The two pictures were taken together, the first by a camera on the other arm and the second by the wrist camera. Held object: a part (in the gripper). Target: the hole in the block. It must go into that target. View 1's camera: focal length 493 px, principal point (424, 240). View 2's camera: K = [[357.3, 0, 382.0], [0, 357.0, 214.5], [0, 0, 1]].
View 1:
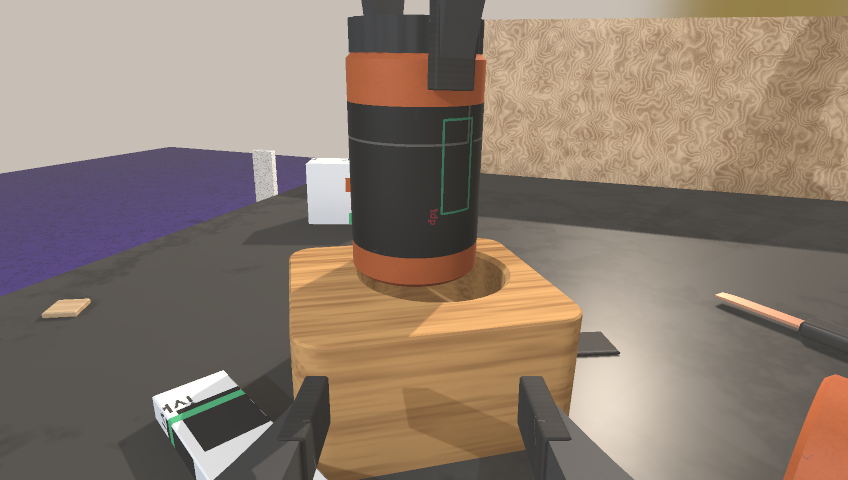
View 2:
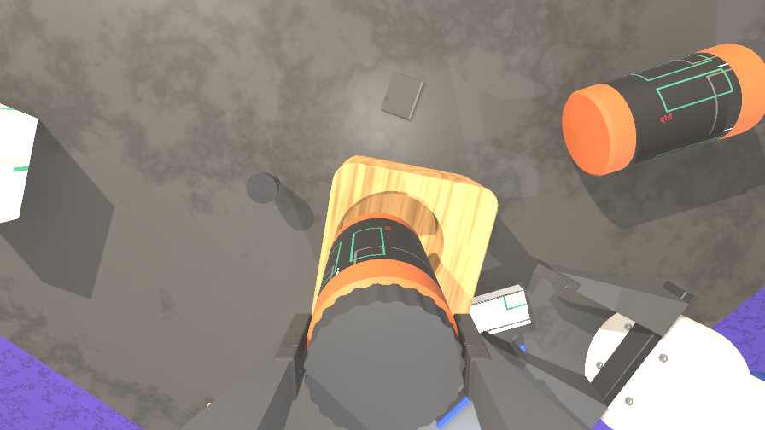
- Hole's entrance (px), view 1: (433, 269)
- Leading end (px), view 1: (414, 262)
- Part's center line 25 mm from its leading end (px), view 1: (414, 209)
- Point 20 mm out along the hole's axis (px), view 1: (434, 226)
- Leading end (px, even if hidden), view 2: (376, 256)
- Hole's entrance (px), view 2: (391, 247)
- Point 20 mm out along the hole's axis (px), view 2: (392, 259)
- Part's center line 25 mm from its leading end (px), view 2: (378, 274)
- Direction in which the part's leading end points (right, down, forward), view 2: [-0.04, -0.26, 0.96]
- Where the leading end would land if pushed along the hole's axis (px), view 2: (376, 255)
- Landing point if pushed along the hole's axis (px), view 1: (414, 264)

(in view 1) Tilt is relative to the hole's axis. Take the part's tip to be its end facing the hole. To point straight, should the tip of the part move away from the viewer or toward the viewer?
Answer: toward

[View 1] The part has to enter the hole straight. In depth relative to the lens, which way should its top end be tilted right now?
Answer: Away from the lens

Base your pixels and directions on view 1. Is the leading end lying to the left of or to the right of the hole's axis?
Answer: Left

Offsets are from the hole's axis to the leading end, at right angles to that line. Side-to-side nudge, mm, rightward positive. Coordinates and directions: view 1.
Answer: 9 mm

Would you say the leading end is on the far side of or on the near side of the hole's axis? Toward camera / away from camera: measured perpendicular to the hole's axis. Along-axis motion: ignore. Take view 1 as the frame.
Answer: Far side

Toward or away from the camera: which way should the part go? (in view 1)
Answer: Toward the camera

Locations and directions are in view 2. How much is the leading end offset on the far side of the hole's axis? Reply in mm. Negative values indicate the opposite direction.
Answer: 5

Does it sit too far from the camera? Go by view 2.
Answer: Yes.
